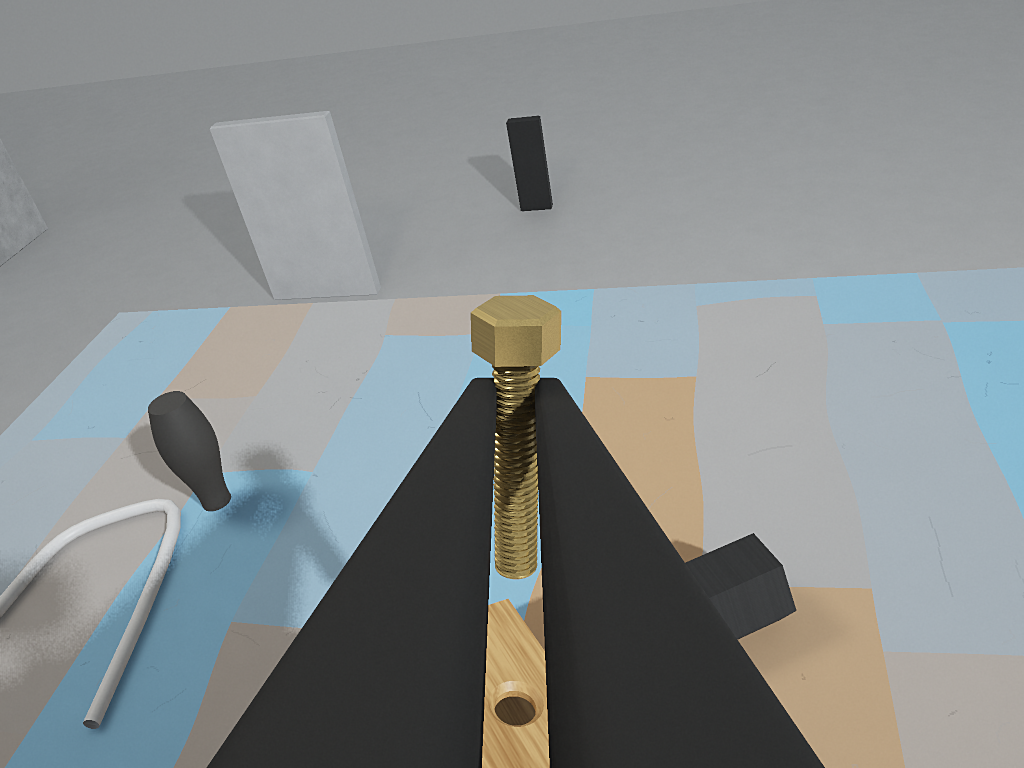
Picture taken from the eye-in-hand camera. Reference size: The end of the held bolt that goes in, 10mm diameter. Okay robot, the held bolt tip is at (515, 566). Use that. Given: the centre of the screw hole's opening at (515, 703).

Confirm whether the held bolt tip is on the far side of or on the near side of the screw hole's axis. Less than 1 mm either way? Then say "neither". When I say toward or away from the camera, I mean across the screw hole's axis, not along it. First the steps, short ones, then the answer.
Tip at (515, 566), screw hole at (515, 703)
Gap along the axis ≈ 44.9 mm
Pushed straight in, it lands at (503, 701)
Its miss has a component of 0.5 px to the far side
Scale that way ≈ 3.22 px/mm
Offset = 0.5 / 3.22 = 0.2 mm
Answer: neither
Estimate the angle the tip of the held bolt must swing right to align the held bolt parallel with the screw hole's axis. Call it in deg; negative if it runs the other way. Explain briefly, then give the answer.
Tip at (515, 566)
50 mm back along its center line: (516, 367)
If it were straight, that would be at (533, 376)
The difference has a component of 18.8 px left
At about 4.96 px/mm, that's 18.8 / 4.96 = 3.8 mm
Its back end leans asin(3.8 / 50) = 4° that way, so its tip points right
Answer: -4
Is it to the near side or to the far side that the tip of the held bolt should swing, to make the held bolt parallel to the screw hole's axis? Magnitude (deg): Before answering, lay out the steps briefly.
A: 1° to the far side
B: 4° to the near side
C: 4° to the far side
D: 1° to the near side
Tip at (515, 566)
50 mm back along its center line: (516, 367)
If it were straight, that would be at (533, 376)
The difference has a component of 8.4 px to the far side
At about 2.39 px/mm, that's 8.4 / 2.39 = 3.5 mm
Its back end leans asin(3.5 / 50) = 4° that way, so its tip points to the near side
Answer: C
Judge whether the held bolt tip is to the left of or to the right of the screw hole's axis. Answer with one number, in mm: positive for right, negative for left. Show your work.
Tip at (515, 566), screw hole at (515, 703)
Gap along the axis ≈ 44.9 mm
Pushed straight in, it lands at (503, 701)
Its miss has a component of 12.7 px left
Scale that way ≈ 3.94 px/mm
Offset = 12.7 / 3.94 = 3.2 mm
Answer: -3.2
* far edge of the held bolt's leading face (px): (517, 554)
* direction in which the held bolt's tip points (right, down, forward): [0.00, 0.90, 0.43]
